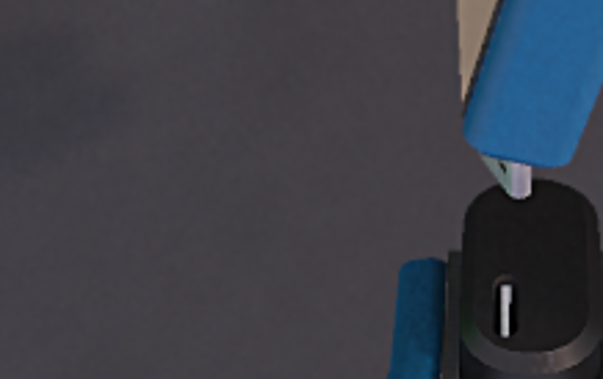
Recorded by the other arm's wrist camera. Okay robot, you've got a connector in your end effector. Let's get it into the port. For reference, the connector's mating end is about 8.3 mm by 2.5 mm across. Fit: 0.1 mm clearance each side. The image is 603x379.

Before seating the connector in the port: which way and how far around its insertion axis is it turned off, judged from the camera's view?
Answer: counterclockwise 29.8°
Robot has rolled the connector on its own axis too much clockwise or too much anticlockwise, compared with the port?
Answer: anticlockwise
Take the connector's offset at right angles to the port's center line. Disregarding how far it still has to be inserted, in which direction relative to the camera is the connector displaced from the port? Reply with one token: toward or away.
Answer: away
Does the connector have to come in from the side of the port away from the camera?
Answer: Yes
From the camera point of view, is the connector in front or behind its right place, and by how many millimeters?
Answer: Behind, 8.9 mm
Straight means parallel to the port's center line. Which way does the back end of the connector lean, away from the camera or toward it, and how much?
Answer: Toward the camera, 4.8 degrees.
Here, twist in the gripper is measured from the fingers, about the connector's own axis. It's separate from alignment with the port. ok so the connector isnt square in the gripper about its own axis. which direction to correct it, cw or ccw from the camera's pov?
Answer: cw
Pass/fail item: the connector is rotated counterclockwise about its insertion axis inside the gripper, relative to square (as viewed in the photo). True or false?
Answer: True
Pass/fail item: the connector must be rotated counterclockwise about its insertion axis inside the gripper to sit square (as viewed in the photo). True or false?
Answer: False
